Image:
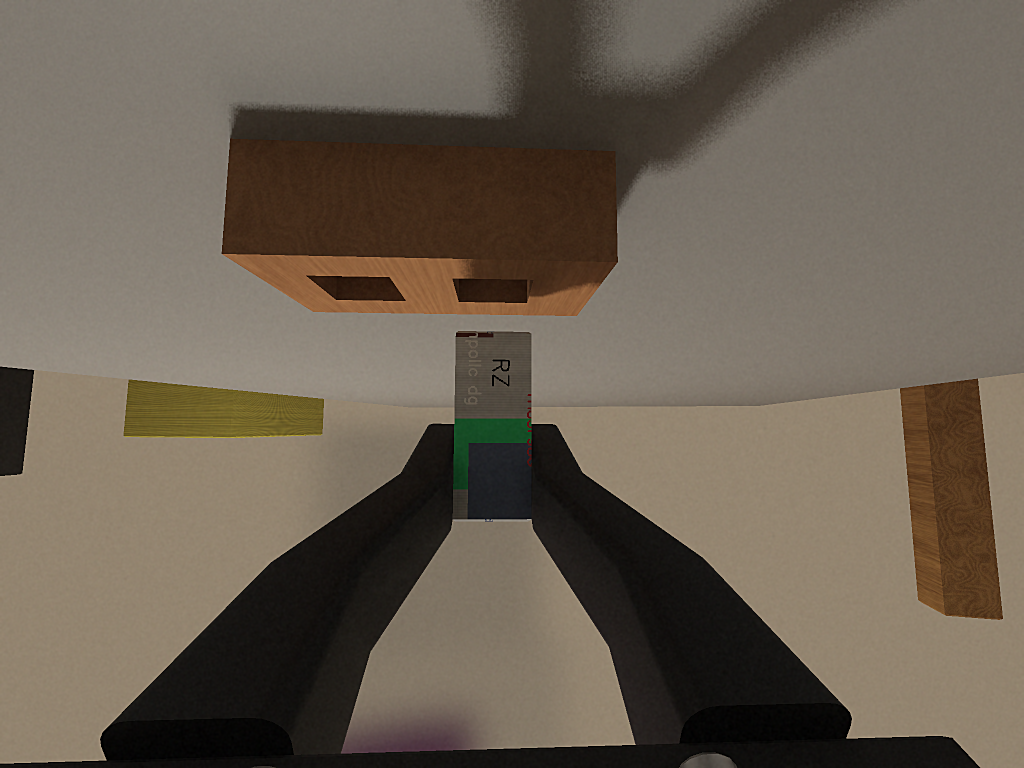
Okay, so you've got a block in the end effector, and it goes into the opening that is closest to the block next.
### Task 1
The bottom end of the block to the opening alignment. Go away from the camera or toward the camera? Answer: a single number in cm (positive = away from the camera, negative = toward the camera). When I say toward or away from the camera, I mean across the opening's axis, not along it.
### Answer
0.06
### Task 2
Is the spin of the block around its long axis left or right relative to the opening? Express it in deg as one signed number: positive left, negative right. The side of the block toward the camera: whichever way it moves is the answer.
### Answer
0
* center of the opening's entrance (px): (493, 291)
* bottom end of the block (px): (493, 338)
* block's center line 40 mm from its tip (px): (492, 508)
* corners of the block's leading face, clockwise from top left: (458, 331), (528, 331), (523, 345), (463, 344)
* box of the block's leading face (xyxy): [458, 331, 528, 345]
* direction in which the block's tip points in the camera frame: [0.00, -1.00, 0.10]
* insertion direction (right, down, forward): [0.00, -1.00, 0.10]
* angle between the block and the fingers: 67 degrees
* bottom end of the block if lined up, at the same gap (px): (492, 339)
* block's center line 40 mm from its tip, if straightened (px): (492, 508)
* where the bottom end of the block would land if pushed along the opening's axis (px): (494, 291)
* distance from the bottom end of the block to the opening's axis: 0.07 cm
